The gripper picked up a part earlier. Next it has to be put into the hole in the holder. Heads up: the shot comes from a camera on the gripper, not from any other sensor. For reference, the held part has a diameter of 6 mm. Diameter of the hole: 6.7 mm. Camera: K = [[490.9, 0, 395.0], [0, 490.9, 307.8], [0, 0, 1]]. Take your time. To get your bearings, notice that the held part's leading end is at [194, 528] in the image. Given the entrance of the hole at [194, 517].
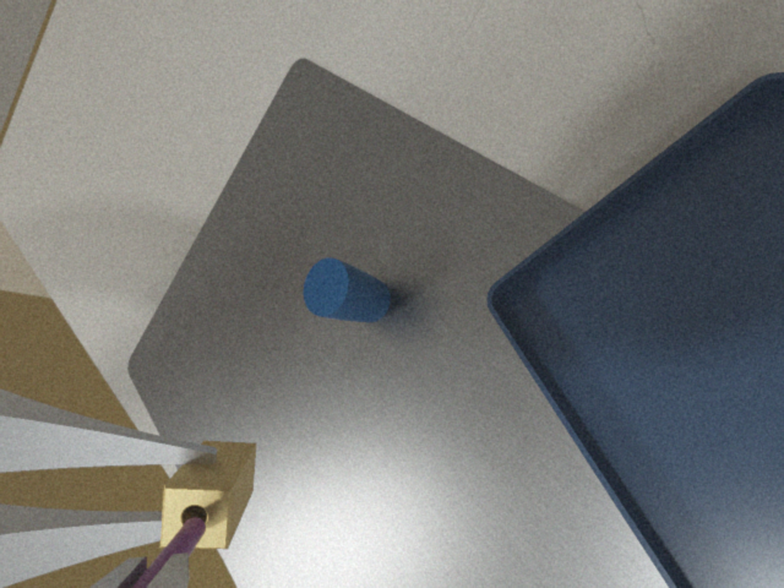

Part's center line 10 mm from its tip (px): [181, 546]
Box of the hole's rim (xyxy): [181, 505, 206, 529]
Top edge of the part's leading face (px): [194, 517]
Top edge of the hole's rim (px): [194, 505]
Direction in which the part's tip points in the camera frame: [-0.08, 0.01, 1.00]

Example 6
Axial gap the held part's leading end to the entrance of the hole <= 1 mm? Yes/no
No
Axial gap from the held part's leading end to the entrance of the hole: 0.0043 m
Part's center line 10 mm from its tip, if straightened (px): [182, 548]
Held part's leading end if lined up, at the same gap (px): [189, 525]

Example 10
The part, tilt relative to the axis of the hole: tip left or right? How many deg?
Right, 1°

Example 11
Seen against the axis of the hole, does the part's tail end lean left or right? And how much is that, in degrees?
Left, 1°

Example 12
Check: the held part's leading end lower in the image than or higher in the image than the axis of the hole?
Lower

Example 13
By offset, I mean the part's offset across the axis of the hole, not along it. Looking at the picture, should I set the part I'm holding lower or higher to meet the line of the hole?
higher

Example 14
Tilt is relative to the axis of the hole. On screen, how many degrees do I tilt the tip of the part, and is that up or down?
3°, up

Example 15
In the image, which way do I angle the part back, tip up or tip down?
Tip up
